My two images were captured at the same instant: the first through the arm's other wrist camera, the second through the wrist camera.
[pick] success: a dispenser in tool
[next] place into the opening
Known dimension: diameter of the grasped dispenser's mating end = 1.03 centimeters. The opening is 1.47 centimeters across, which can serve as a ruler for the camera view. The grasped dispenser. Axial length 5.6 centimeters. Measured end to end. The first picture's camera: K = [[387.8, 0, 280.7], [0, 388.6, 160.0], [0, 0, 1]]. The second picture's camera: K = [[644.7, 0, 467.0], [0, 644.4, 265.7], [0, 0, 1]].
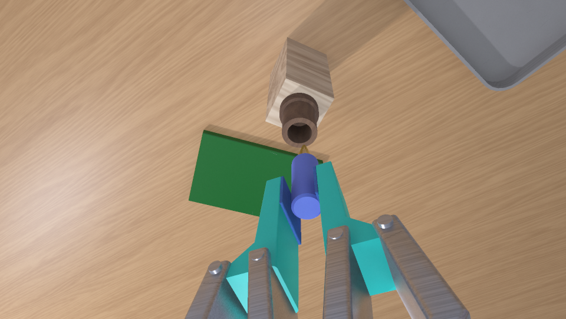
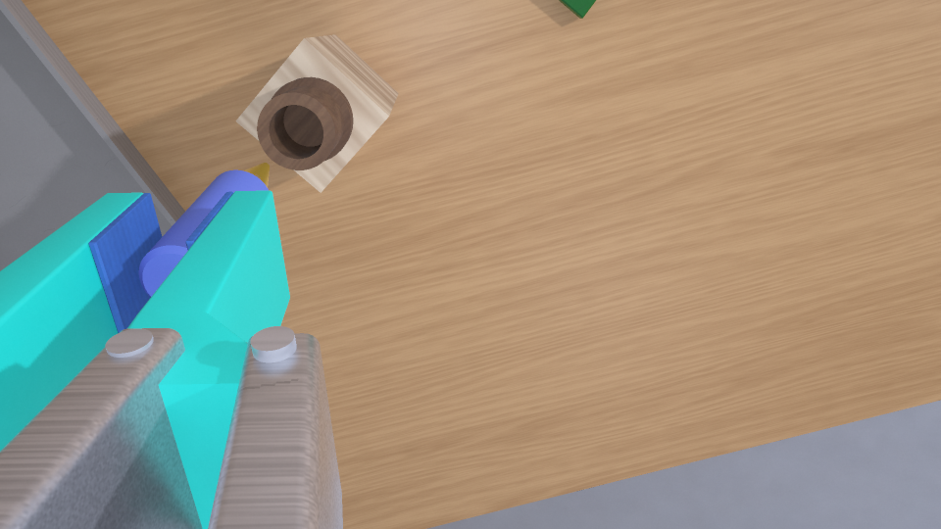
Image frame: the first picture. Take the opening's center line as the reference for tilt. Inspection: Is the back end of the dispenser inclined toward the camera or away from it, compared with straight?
The back end is inclined 9° toward the camera.
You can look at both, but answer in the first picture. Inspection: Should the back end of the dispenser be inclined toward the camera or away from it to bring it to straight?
The back end should be inclined 9° away from the camera.
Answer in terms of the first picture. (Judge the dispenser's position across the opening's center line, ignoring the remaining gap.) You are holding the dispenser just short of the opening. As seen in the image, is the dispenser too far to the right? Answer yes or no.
Yes
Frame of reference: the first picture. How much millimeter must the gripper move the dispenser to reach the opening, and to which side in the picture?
2.3 mm to the left
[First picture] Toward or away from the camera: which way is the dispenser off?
Toward the camera
